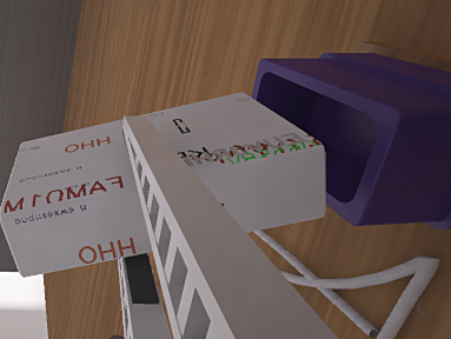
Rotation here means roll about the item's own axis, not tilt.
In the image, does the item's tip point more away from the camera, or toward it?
away
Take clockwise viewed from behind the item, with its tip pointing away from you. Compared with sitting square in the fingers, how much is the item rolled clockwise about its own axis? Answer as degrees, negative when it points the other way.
-5
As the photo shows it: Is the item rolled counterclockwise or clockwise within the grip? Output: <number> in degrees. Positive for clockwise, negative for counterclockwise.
-5
